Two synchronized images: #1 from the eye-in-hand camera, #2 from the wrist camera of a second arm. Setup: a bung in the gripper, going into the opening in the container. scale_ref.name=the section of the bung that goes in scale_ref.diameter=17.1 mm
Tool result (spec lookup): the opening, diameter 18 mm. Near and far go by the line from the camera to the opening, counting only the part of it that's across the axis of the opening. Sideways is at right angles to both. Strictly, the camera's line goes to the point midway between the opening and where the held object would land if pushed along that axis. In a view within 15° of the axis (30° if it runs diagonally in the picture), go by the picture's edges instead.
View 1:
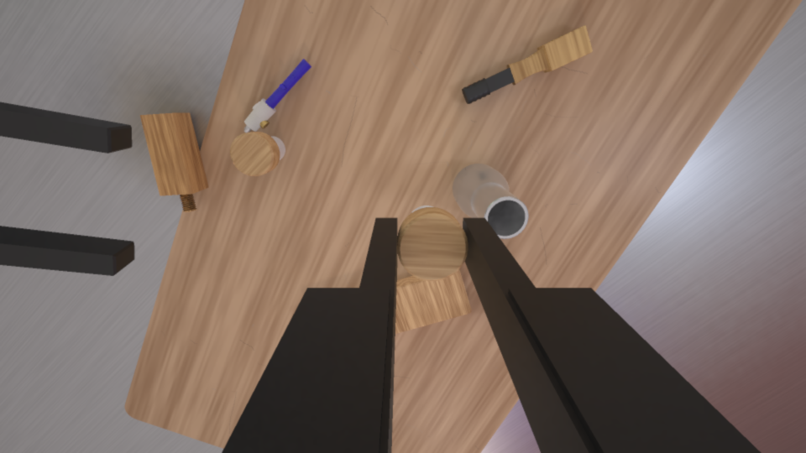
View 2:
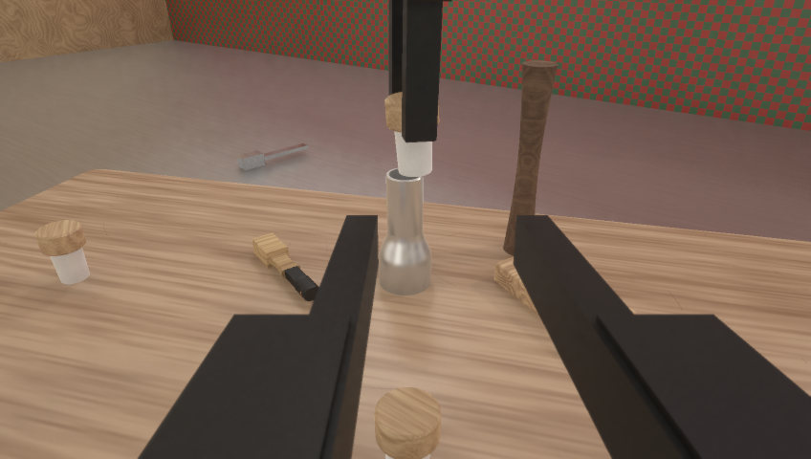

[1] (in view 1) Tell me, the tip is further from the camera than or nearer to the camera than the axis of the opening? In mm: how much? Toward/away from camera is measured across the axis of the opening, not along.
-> 24 mm nearer
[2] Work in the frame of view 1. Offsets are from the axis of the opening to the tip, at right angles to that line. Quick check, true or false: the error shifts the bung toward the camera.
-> True
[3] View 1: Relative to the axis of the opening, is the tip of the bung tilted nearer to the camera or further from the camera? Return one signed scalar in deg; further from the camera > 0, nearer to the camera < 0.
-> 2.7
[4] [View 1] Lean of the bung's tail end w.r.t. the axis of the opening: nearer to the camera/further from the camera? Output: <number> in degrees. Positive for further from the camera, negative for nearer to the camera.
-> -2.7
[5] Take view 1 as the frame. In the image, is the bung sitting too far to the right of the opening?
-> No
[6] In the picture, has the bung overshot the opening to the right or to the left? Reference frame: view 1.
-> It has overshot to the left.
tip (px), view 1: (426, 223)
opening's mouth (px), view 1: (506, 218)
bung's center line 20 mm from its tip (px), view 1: (429, 236)
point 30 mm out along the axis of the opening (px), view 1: (527, 239)
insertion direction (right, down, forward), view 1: [0.00, -0.31, 0.95]
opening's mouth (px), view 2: (404, 174)
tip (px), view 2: (415, 170)
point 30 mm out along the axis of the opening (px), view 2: (404, 121)
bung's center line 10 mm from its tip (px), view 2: (414, 150)
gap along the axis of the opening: 18 mm
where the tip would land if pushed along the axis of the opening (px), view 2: (415, 204)
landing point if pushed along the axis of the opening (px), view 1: (423, 212)
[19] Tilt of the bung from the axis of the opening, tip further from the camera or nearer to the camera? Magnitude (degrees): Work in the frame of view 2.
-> 0.6 deg further
